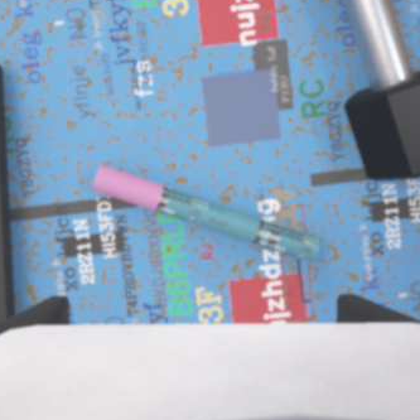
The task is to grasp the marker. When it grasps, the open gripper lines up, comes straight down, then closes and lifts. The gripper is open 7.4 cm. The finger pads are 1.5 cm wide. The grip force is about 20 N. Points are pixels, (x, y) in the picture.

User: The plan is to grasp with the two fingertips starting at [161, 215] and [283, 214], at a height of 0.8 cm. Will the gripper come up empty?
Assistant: Yes.
